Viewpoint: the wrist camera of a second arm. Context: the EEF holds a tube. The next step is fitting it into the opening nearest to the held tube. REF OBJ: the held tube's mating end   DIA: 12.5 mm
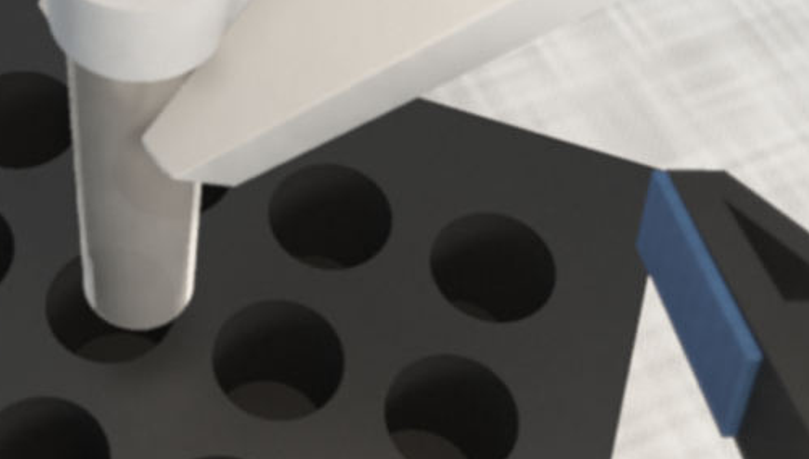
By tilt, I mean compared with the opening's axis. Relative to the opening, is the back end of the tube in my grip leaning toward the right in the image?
Yes
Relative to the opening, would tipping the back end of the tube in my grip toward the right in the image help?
No
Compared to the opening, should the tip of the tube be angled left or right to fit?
Right.
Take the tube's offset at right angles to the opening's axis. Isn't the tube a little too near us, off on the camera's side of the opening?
Yes
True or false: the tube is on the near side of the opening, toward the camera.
True
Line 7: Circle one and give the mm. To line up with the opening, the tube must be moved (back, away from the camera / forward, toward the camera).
Back, away from the camera, 1.7 mm
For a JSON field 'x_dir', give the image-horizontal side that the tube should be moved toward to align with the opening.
left
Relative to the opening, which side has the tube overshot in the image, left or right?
Right
